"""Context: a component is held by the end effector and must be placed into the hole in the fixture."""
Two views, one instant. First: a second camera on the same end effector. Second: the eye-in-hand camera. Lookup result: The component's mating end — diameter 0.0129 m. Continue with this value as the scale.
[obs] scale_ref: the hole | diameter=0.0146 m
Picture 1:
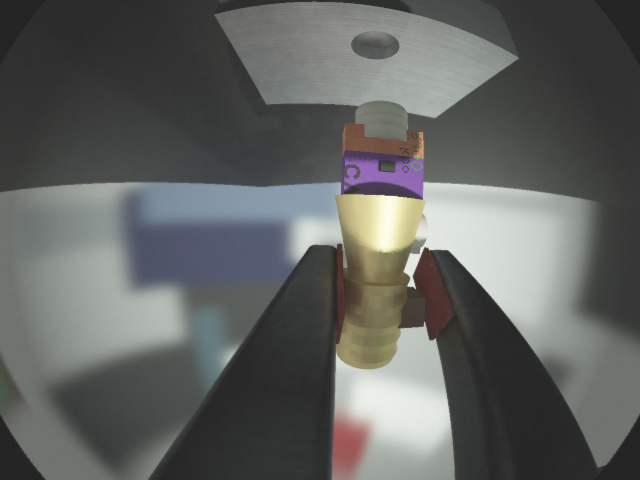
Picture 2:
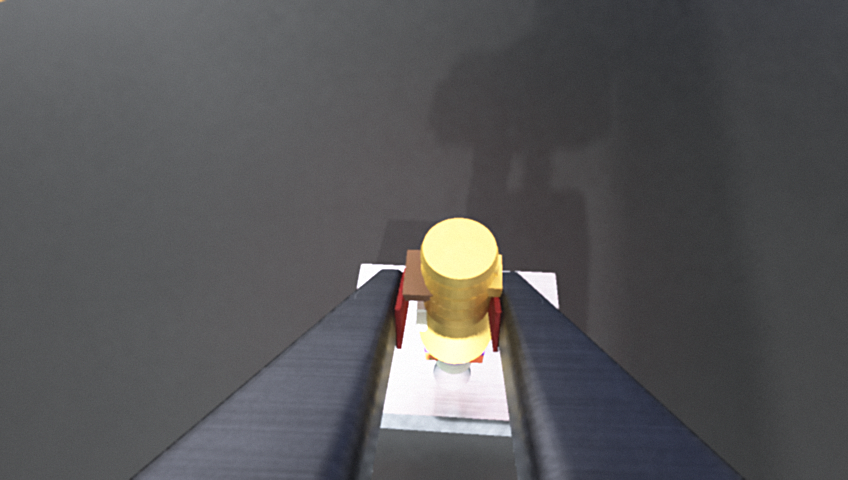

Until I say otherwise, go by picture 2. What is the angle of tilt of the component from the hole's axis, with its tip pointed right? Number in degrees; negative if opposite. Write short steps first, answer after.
Tip at (453, 356)
50 mm back along its center line: (457, 279)
If it were straight, that would be at (457, 279)
The difference has a component of 0.0 px right
At about 4.07 px/mm, that's 0.0 / 4.07 = 0.0 mm
Its rear end leans asin(0.0 / 50) = 0° that way
=> 0

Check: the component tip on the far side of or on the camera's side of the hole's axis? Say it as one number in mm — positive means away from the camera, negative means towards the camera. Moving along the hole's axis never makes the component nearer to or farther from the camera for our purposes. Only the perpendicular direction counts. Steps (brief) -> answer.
Picture 2: tip at (453, 356), hole at (452, 371)
Picture 1: tip at (381, 111), hole at (375, 46)
Let g be the gap along the axis, d the offset away from picture 2's camera, and s the offset to the right in picture 2
s ≈ 0.4 mm
In picture 2 it looks 4.9 mm out along the axis: 0.34 g + 0.94 d = 4.9
In picture 1 it looks 16.8 mm out along the axis: 0.76 g + 0.63 d - 0.16 s = 16.8
Solving: g = 25.5 mm, d = -4.0 mm
=> -4.0
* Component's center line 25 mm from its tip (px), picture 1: (379, 210)
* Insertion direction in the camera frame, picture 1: [0.04, -0.99, -0.14]
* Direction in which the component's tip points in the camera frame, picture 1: [0.04, -0.99, -0.14]
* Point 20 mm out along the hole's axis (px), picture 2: (452, 351)
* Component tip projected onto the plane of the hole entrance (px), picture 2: (452, 381)
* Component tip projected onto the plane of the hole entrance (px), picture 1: (377, 37)
